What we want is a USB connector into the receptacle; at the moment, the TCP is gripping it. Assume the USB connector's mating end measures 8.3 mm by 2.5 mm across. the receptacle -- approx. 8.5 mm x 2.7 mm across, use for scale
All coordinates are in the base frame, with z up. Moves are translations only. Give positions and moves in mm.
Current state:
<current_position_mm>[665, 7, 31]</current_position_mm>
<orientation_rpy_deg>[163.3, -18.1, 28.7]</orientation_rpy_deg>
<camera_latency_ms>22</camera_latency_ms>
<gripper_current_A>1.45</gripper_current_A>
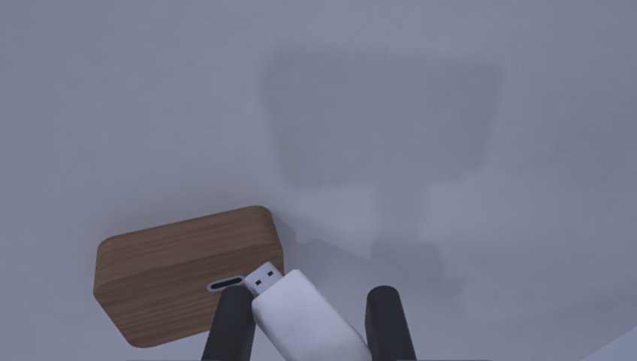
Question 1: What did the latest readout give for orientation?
[163.3, -18.1, 28.7]
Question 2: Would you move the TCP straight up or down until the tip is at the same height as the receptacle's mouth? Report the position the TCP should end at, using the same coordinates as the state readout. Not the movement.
[665, 7, 26]
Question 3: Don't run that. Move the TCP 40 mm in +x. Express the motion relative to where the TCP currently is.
[40, 0, 0]
